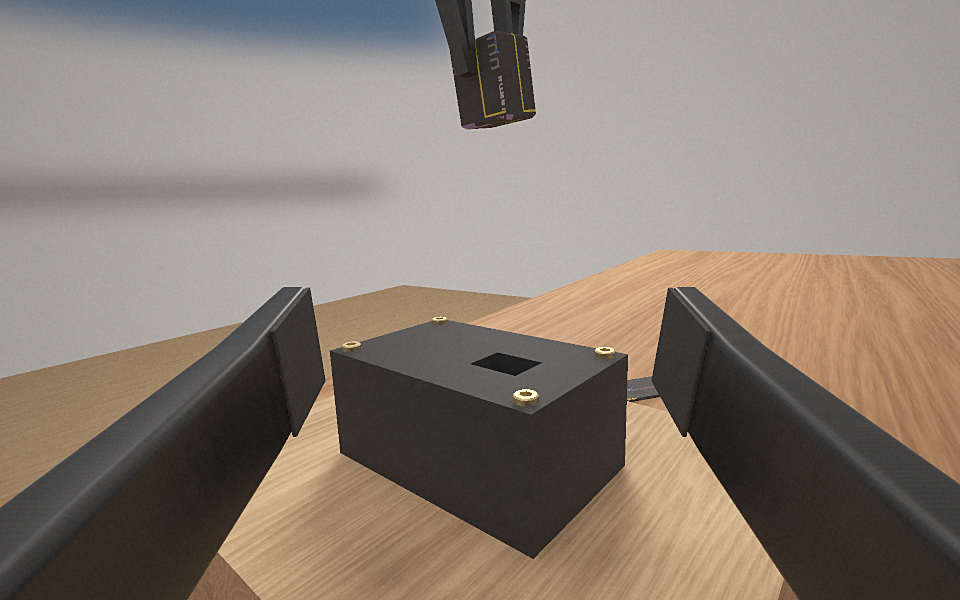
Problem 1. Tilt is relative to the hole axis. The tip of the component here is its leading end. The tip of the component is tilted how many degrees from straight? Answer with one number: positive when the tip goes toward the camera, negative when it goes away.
-3.4°

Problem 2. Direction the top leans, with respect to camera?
Toward the camera.

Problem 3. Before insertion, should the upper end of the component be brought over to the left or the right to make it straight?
right

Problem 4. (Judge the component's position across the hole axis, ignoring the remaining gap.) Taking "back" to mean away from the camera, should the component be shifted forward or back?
forward
